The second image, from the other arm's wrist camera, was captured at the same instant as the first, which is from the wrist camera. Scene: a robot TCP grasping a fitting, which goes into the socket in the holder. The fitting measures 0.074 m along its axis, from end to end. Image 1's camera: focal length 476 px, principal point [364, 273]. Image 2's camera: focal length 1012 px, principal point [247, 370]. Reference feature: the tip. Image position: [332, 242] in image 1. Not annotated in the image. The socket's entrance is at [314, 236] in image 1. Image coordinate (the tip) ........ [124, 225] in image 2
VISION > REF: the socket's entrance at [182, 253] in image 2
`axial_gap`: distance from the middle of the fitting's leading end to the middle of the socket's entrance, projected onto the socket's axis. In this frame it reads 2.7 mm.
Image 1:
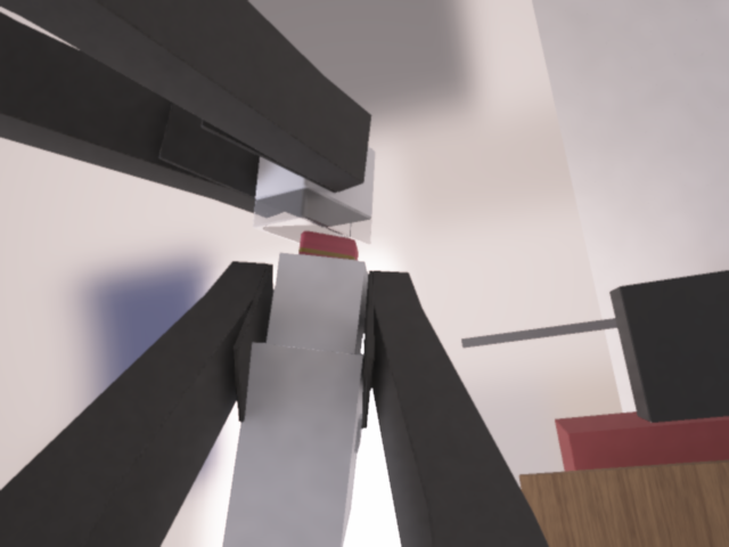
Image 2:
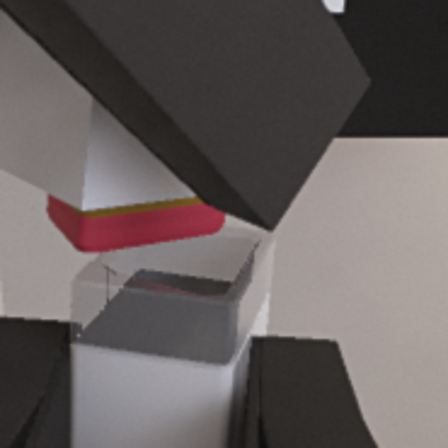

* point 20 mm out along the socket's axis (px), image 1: [308, 305]
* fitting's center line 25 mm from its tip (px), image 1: [321, 333]
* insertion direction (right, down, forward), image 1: [0.05, -0.98, 0.20]
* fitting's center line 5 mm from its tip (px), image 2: [128, 188]
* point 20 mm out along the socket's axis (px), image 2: [191, 94]
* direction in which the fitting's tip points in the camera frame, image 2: [-0.16, 0.89, 0.43]
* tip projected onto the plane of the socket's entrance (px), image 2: [123, 246]
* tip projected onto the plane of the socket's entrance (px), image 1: [333, 233]
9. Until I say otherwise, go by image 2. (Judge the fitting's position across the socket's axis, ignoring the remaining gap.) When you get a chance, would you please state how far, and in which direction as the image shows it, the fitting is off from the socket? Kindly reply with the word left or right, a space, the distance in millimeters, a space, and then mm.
left 7.5 mm
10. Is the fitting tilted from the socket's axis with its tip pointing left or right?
left
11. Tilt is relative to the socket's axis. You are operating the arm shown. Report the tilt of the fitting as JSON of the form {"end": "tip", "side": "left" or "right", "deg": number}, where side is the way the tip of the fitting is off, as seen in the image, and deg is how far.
{"end": "tip", "side": "left", "deg": 4}
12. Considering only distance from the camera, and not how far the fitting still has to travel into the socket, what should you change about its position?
Move it closer to the camera
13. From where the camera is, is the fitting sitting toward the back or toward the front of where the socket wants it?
back
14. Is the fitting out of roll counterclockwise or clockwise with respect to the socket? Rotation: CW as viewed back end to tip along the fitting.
clockwise
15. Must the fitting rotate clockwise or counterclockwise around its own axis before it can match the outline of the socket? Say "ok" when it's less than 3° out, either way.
counterclockwise
